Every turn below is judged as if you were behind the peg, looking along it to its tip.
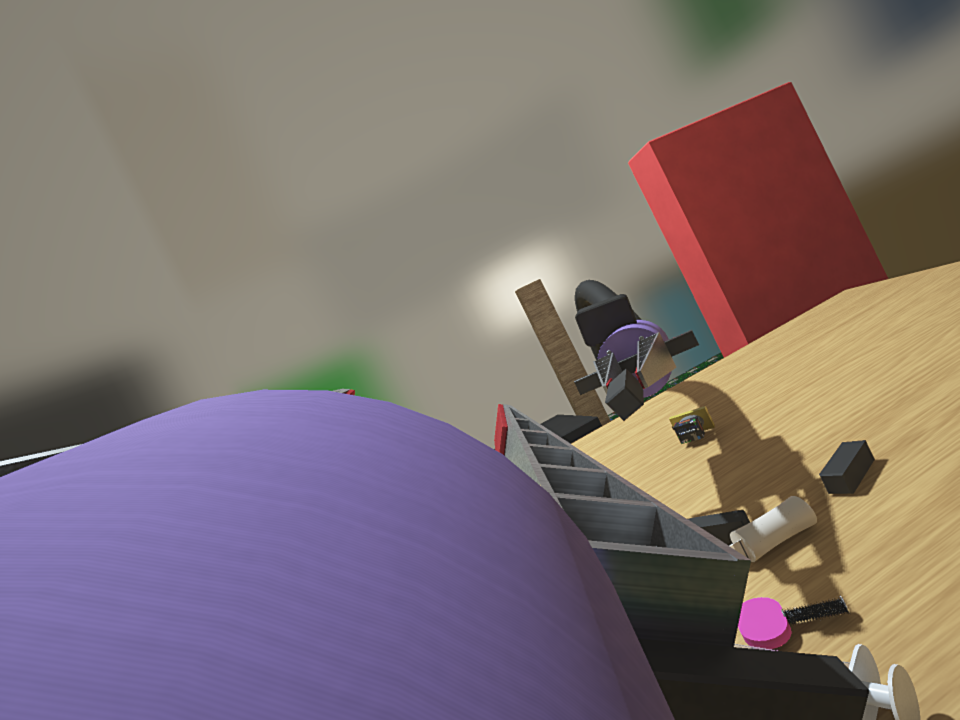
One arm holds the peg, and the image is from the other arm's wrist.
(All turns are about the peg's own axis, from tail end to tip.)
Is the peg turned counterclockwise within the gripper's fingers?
No
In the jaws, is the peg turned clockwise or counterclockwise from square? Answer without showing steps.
Clockwise
